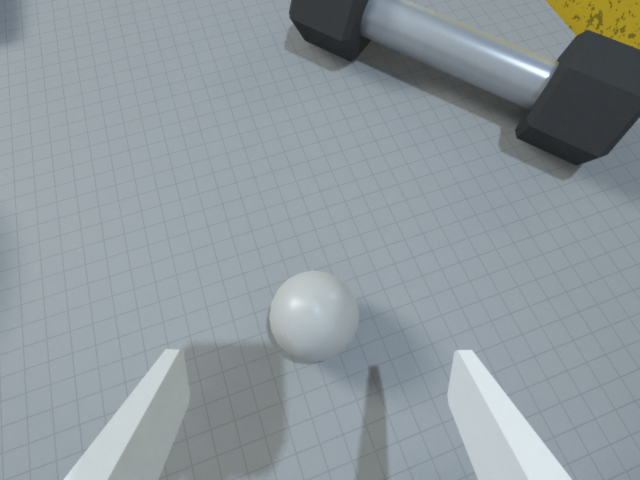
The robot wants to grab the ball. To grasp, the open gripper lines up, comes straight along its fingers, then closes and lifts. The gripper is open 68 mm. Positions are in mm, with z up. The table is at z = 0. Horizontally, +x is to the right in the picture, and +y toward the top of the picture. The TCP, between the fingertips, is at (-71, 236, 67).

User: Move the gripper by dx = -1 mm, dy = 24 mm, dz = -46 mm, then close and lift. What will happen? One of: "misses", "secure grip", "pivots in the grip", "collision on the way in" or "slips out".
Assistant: secure grip

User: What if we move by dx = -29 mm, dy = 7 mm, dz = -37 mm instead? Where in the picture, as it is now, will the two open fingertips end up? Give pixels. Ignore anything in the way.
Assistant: (140, 359) and (331, 359)

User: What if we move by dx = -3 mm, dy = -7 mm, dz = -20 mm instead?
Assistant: (195, 401) and (422, 402)

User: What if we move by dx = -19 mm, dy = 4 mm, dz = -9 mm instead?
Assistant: (132, 360) and (372, 361)
